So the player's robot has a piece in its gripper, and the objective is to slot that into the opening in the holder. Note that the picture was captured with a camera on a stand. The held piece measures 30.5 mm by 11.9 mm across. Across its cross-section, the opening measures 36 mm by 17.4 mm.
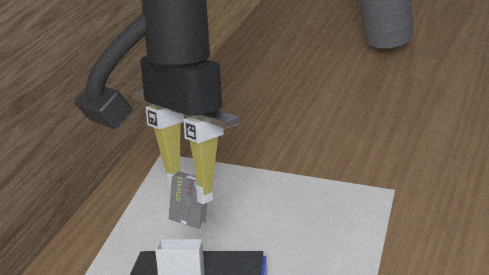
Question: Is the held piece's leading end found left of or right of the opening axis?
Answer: Right
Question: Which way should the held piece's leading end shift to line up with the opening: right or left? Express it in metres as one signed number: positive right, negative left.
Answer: -0.0087
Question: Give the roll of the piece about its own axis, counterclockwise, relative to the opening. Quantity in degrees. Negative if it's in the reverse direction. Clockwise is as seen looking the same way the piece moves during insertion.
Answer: -18
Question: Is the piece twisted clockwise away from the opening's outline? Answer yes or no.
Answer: Yes
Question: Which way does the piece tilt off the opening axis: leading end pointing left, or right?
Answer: Left
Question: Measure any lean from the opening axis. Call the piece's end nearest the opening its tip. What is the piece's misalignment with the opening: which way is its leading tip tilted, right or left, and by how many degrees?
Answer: Left, 8 degrees
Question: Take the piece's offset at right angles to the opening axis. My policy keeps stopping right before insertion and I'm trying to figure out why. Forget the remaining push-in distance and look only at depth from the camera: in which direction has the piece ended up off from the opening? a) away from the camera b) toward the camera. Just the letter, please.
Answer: a
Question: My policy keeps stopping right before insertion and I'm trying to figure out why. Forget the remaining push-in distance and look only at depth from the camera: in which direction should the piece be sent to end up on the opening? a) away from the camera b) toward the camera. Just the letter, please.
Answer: b
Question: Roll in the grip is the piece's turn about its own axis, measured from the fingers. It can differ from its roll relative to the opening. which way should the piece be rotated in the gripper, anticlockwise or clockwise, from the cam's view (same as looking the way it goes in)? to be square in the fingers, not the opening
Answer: clockwise
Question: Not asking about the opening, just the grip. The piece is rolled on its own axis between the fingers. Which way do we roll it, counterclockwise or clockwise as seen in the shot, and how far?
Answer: Clockwise, 24°
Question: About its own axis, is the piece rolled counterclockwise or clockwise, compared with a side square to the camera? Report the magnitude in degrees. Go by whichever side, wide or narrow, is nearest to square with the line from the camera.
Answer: Clockwise, 26°
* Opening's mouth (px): (178, 244)
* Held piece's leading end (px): (186, 221)
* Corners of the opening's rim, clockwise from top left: (160, 239), (200, 239), (197, 249), (156, 249)
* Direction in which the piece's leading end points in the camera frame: [-0.14, 0.91, 0.39]
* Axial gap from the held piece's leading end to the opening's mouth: 0.0171 m
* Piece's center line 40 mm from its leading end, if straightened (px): (183, 180)
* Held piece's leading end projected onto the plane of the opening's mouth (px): (188, 238)
